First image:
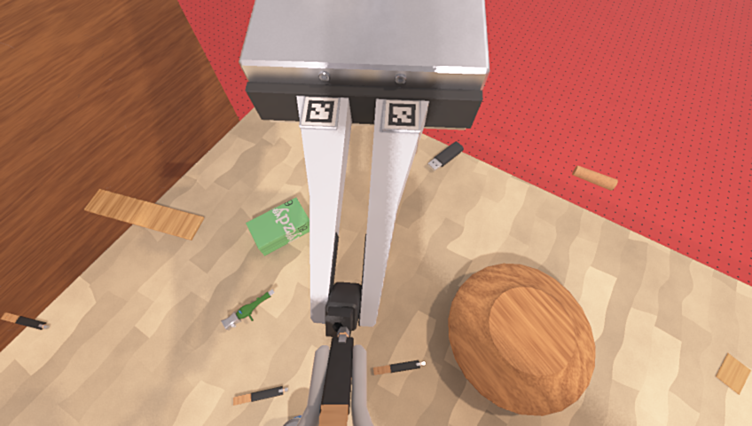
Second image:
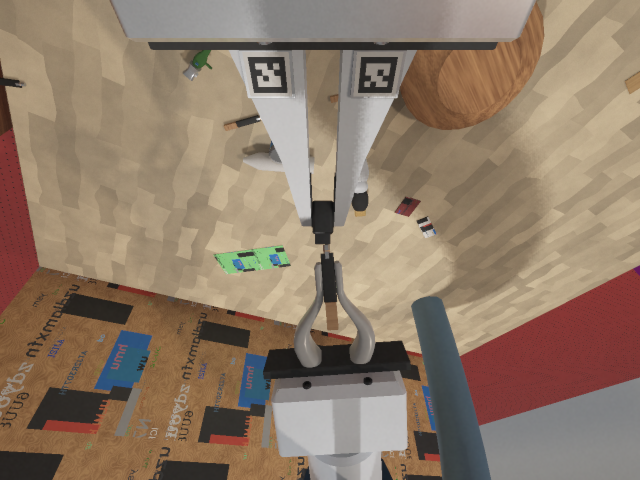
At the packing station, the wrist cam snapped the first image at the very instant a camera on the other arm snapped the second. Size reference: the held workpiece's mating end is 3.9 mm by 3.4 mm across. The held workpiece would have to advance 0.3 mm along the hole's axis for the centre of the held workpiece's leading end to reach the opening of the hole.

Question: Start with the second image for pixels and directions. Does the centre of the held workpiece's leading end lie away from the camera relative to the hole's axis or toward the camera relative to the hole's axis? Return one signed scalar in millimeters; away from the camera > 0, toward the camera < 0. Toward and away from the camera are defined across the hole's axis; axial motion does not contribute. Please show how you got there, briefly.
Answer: The second image: tip at (326, 244), hole at (322, 244)
The first image: tip at (343, 331), hole at (338, 327)
Let g be the gap along the axis, d the offset away from the second image's camera, and s the offset to the right in the second image
s ≈ 2.0 mm
In the second image it looks 0.3 mm out along the axis: 1.0 g + 0.03 d = 0.3
In the first image it looks 0.8 mm out along the axis: 0.56 g + 0.81 d - 0.21 s = 0.8
Solving: g = 0.3 mm, d = 1.3 mm
So: 1.3

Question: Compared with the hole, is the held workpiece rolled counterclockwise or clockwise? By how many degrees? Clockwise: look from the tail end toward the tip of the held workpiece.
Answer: Counterclockwise, 2°

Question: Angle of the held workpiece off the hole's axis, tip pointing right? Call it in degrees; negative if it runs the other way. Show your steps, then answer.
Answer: Tip at (326, 244)
30 mm back along its center line: (330, 298)
If it were straight, that would be at (325, 298)
The difference has a component of 4.6 px right
At about 1.79 px/mm, that's 4.6 / 1.79 = 2.6 mm
Its tail end leans asin(2.6 / 30) = 5° that way, so its tip points left
So: -5

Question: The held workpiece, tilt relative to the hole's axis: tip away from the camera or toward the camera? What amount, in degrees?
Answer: Toward, 2°
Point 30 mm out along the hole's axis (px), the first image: (317, 394)
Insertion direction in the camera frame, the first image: [0.06, -0.23, 0.97]
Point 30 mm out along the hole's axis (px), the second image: (322, 298)
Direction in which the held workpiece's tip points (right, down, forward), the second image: [-0.08, -1.00, 0.04]
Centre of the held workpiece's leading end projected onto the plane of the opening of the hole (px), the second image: (326, 244)
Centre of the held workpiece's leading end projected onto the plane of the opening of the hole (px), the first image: (343, 330)
